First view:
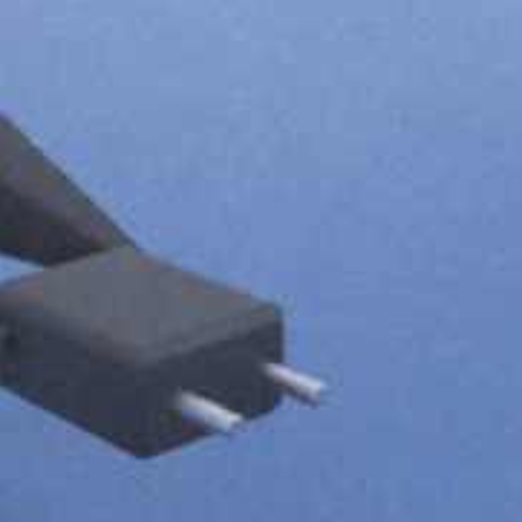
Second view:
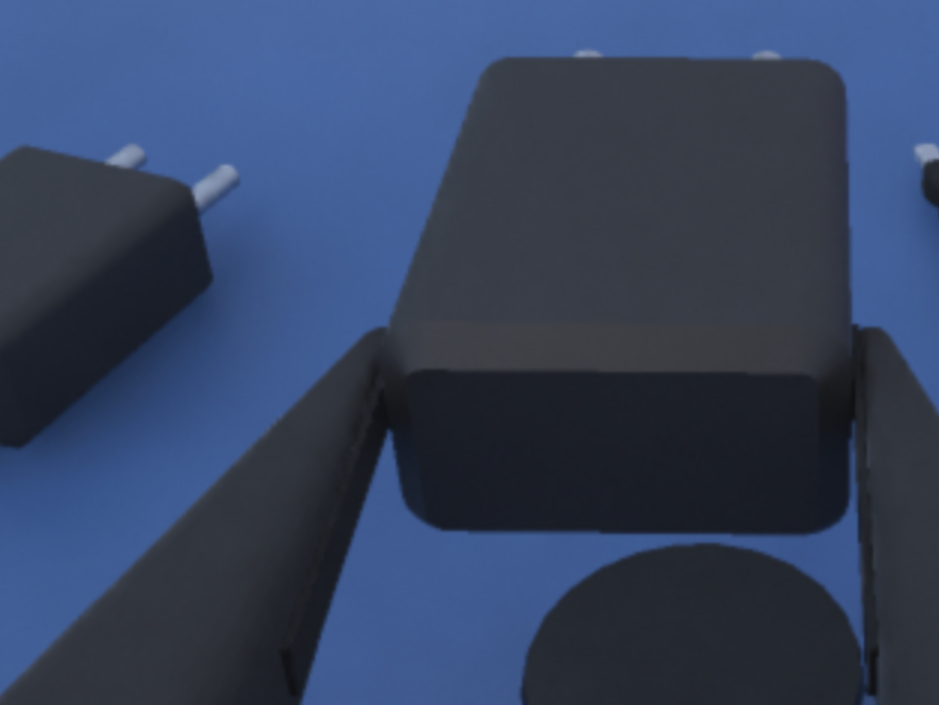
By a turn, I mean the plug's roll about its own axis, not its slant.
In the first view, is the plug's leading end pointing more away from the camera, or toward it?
Toward
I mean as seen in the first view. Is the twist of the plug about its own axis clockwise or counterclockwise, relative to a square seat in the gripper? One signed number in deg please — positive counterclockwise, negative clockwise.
0
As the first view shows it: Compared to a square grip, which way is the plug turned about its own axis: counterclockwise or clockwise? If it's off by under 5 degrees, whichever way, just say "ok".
ok
